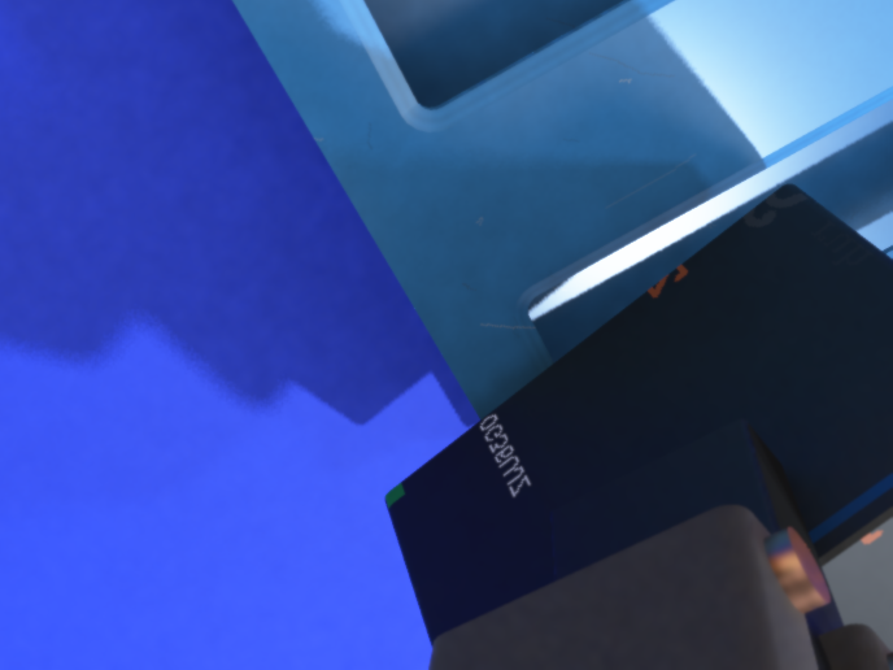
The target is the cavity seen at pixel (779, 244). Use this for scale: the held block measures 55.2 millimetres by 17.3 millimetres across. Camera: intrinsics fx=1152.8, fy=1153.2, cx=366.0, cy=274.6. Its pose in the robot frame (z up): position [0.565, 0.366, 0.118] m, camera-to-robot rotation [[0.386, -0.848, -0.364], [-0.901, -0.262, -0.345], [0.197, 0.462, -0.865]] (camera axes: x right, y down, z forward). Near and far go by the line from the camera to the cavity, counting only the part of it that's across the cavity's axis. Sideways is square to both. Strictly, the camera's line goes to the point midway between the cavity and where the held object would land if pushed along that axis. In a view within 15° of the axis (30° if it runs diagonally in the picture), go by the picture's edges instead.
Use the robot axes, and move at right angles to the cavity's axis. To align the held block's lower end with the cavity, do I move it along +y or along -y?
-y

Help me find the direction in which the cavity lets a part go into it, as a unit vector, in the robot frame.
[0.00, 0.00, -1.00]

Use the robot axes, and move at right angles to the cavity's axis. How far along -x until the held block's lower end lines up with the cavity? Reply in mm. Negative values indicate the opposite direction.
-20.2

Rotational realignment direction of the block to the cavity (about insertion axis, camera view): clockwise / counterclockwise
clockwise

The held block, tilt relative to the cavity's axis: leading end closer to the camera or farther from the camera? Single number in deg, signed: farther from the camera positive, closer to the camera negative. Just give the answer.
+0.6

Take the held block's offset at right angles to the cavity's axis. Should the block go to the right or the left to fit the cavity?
It should go to the right.

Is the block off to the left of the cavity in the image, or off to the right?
It's off to the left.

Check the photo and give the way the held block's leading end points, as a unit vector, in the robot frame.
[0.00, -0.01, -1.00]

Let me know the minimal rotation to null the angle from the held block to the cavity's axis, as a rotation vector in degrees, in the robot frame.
[1, 0, 0]

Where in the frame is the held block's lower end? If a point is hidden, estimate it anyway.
(618, 389)

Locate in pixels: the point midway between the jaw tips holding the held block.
(732, 565)

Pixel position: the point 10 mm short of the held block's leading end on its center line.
(655, 442)

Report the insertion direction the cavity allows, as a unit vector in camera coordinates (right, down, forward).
[-0.20, -0.46, 0.86]

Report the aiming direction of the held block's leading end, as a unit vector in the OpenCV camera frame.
[-0.19, -0.46, 0.87]

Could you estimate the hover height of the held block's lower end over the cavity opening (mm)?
4.9 mm

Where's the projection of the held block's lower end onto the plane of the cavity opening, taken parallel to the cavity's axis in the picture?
(601, 365)

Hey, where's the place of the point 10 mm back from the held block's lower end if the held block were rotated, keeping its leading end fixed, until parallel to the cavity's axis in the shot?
(656, 443)

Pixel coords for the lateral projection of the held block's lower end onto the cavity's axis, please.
(803, 264)
